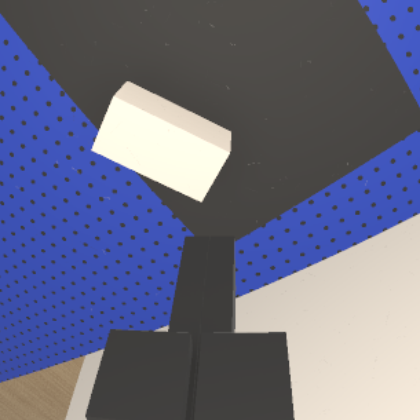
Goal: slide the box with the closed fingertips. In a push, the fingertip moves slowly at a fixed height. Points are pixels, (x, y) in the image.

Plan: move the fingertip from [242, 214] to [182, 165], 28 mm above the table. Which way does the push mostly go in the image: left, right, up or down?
left

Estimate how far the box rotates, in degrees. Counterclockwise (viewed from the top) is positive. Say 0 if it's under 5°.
0
